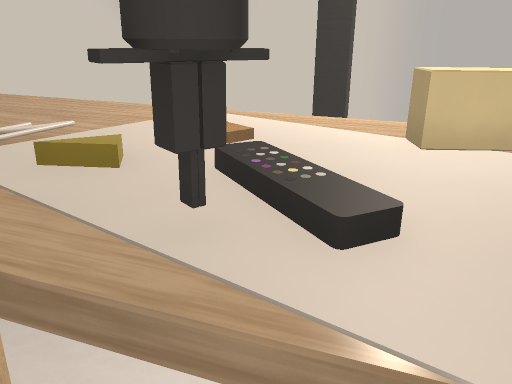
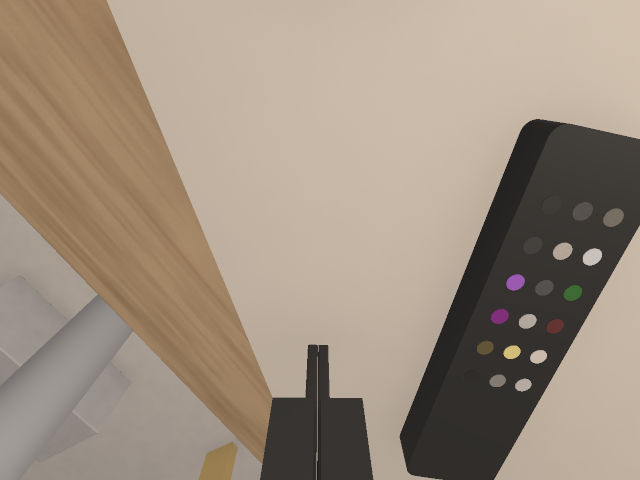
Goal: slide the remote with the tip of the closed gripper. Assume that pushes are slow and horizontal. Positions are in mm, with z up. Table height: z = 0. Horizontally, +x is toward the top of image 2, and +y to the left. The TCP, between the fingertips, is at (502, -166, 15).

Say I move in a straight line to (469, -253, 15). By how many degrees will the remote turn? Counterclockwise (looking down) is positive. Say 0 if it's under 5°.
24
